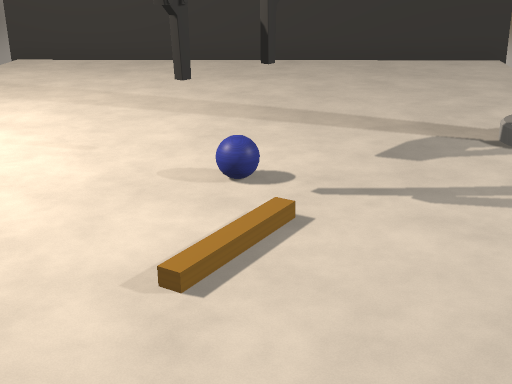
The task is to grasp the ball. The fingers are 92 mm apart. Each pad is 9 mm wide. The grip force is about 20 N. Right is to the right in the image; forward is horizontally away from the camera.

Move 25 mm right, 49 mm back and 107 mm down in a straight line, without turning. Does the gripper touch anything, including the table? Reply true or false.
true
